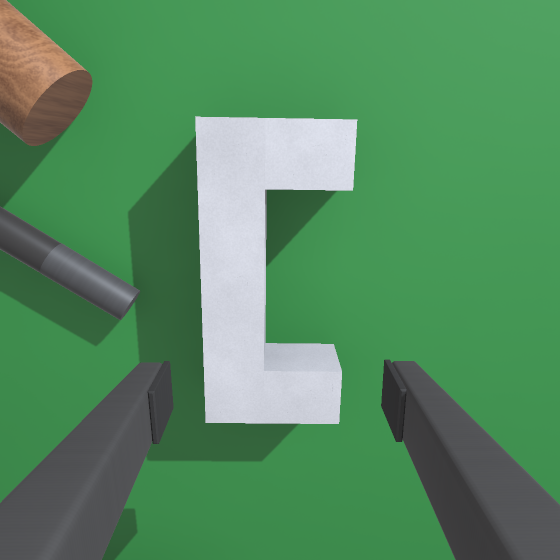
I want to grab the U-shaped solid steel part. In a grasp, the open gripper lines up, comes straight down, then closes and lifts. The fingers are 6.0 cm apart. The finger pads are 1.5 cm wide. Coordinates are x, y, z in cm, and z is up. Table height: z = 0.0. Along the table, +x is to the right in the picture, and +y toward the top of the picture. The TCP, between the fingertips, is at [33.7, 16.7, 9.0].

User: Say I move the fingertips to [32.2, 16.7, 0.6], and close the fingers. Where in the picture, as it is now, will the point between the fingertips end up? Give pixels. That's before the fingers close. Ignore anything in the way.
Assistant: [245, 294]

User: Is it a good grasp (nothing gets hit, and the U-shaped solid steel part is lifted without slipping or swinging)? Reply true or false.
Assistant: true

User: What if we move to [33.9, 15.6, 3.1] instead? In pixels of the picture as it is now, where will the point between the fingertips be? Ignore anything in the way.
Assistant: [281, 338]

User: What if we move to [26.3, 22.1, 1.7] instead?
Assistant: [96, 177]

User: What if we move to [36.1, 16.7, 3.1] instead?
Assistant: [335, 312]

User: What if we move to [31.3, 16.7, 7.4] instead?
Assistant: [203, 359]

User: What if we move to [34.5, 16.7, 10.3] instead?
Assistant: [309, 409]

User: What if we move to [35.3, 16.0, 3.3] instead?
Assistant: [316, 331]

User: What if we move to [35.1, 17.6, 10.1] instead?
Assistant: [333, 372]
